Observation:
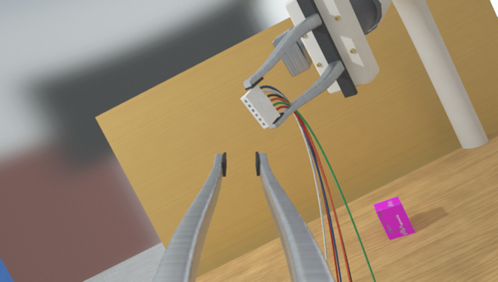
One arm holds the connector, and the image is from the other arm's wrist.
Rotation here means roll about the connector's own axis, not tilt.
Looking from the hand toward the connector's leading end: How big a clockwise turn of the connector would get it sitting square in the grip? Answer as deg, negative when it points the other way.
-7
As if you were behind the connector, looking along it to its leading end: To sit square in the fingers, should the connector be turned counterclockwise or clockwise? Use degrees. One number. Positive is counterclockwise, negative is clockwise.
7
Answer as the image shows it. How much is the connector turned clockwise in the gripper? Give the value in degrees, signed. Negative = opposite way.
-7
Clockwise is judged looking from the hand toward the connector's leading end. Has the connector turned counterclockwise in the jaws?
No
